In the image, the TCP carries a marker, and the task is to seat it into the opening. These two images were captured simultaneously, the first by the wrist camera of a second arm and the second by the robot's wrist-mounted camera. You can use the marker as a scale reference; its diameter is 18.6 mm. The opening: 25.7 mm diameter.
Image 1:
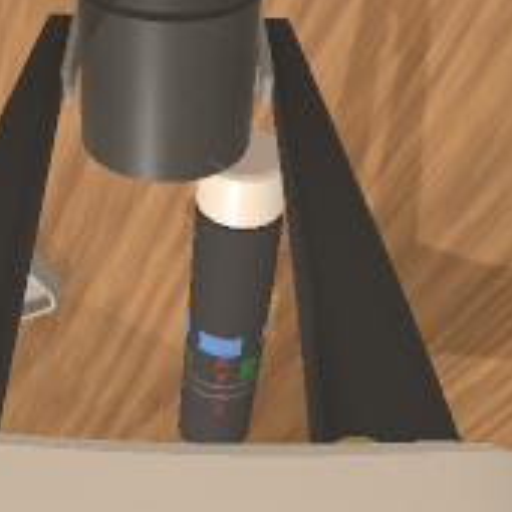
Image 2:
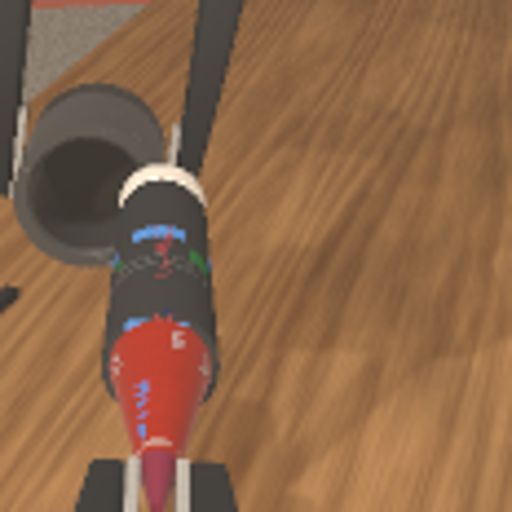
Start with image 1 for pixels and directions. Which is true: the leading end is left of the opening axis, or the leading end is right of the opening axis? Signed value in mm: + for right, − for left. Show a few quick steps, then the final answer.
Leading end at (245, 150), opening at (165, 132)
Gap along the axis ≈ 2.7 mm
Pushed straight in, it lands at (246, 139)
Its miss has a component of 81.4 px right
Scale that way ≈ 5.05 px/mm
Offset = 81.4 / 5.05 = 16.1 mm
So: 16.1
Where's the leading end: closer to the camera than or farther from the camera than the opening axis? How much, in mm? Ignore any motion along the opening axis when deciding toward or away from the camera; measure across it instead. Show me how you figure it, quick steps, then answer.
Image 1: leading end at (245, 150), opening at (165, 132)
Image 2: leading end at (162, 204), opening at (88, 197)
Let g be the gap along the axis, d the offset away from image 1's camera, and s the offset to the right in image 1
s ≈ 16.1 mm
In image 1 it looks 3.2 mm out along the axis: 0.83 g - 0.55 d + 0.03 s = 3.2
In image 2 it looks -1.7 mm out along the axis: 0.29 g + 0.95 d - 0.11 s = -1.7
Solving: g = 2.8 mm, d = -0.8 mm
So: Closer, 0.8 mm
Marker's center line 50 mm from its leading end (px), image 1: (226, 326)
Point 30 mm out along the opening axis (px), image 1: (161, 246)
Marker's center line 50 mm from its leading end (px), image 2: (161, 283)
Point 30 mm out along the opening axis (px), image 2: (80, 239)
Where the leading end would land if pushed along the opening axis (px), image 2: (162, 200)
